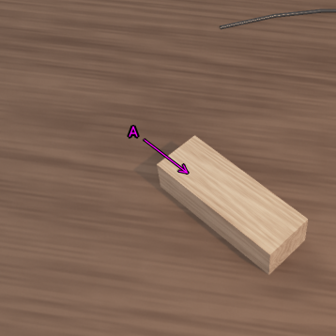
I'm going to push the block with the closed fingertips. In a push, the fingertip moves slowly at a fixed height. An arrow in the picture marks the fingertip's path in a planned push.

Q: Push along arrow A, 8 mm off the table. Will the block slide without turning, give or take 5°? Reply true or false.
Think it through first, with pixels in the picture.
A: The push goes from (144, 139) to (187, 172).
In the picture, it goes mostly right.
The center of mass is at (230, 202).
The push's line passes through the center of mass.
Pushing right, through the center of mass, slides it with almost no turn.
Answer: true
